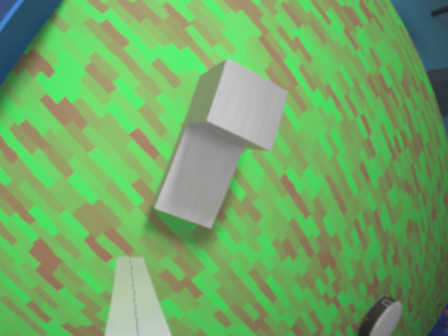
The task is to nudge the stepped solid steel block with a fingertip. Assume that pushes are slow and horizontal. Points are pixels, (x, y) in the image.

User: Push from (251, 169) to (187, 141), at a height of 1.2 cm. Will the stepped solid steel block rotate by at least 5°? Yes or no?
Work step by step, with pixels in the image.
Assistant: In the image, it goes mostly left.
The center of mass is at (223, 129). Projected to the push's height, it's at (217, 129).
The push's line passes below the center of mass.
Pushing left, below the center of mass, turns it clockwise.
Answer: Yes
